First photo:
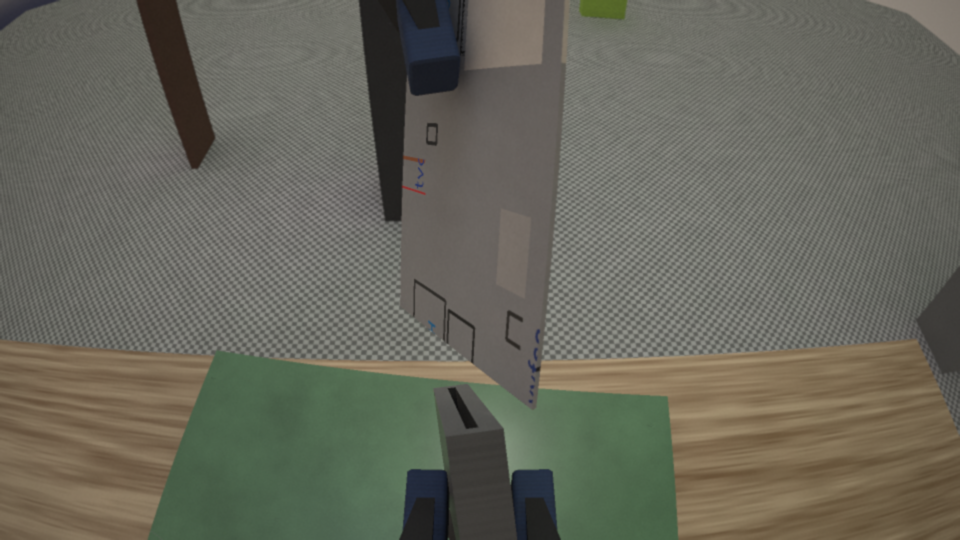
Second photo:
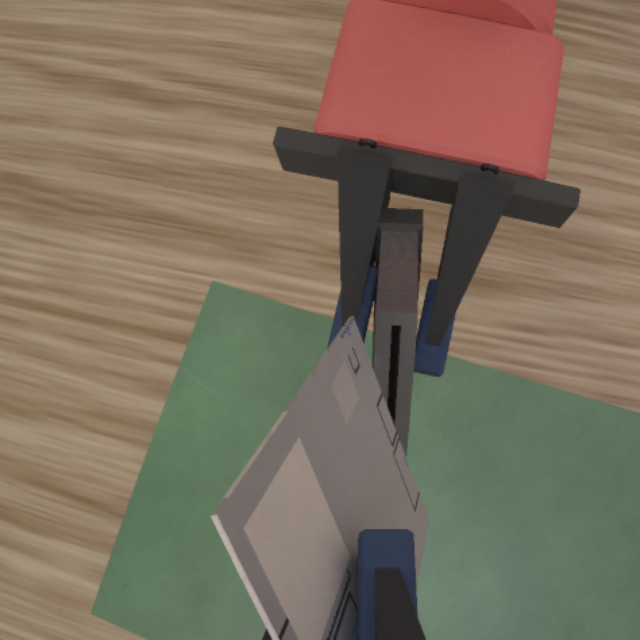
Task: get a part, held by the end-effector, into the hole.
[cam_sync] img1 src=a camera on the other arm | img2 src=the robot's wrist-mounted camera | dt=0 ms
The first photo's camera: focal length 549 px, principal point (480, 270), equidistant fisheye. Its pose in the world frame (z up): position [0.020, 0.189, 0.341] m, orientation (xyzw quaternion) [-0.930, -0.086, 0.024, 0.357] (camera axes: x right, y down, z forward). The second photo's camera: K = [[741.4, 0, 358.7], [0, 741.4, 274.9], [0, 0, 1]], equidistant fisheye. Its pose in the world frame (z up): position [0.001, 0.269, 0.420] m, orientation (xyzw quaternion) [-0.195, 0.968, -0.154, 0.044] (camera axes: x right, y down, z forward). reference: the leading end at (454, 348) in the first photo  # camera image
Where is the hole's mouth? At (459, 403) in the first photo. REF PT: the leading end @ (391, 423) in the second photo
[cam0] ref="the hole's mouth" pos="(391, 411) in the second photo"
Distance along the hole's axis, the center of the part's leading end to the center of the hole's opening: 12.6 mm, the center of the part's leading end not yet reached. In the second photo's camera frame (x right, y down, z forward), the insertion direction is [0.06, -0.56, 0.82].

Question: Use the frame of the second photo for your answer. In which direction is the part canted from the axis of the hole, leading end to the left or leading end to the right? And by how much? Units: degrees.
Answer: 7 deg right
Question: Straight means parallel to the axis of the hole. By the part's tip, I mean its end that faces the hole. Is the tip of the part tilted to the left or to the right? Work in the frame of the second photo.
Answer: The tip is tilted to the right.
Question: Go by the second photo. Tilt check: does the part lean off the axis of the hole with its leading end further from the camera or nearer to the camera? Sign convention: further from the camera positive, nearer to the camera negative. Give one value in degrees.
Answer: 21
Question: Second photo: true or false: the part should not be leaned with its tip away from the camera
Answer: true
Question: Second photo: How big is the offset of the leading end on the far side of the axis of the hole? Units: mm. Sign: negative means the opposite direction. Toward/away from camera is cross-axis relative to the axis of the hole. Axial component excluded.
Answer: -8.6
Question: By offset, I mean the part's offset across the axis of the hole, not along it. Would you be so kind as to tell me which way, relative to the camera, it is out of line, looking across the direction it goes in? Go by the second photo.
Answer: Toward the camera
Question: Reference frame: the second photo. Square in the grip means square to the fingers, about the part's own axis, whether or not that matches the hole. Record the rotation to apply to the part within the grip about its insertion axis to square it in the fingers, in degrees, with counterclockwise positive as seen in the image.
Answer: -21°
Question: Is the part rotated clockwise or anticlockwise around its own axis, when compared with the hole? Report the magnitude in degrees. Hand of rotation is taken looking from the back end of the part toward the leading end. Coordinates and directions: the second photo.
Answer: 24 deg anticlockwise
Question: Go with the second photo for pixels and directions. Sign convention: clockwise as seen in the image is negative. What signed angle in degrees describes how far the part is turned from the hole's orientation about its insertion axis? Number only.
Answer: 24
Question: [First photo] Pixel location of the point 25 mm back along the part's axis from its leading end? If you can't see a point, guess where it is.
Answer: (460, 226)
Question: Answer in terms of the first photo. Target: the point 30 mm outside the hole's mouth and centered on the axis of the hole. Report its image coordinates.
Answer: (442, 266)
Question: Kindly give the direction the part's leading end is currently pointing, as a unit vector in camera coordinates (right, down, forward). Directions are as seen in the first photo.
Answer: [-0.06, 0.96, 0.27]
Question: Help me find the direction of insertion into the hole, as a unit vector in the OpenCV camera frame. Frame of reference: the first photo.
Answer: [0.12, 0.99, -0.07]
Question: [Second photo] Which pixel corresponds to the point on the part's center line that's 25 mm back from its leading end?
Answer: (374, 473)
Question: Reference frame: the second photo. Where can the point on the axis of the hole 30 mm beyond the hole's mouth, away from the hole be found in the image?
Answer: (387, 505)
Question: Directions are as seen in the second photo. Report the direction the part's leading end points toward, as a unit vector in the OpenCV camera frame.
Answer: [0.18, -0.22, 0.96]
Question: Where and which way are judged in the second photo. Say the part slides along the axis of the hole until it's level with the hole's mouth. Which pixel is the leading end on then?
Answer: (393, 386)
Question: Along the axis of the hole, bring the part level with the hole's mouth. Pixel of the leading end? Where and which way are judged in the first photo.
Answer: (462, 409)
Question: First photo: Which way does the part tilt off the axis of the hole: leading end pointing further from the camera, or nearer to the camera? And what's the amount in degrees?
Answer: 21 deg further
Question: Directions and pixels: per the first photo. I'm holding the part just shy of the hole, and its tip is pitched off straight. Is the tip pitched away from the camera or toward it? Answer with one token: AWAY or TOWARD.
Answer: AWAY
